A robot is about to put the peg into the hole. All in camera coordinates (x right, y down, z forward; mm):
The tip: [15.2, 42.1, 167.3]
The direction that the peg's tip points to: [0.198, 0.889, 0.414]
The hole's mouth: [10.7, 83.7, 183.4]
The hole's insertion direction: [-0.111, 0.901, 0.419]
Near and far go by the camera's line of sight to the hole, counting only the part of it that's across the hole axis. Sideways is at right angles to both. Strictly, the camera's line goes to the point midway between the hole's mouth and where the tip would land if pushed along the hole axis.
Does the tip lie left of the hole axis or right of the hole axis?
Left

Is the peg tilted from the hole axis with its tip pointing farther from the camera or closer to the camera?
Farther

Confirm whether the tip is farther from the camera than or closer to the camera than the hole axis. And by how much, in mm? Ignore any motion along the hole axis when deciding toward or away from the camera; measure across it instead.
2.7 mm farther

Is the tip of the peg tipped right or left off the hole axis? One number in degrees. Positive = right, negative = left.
17
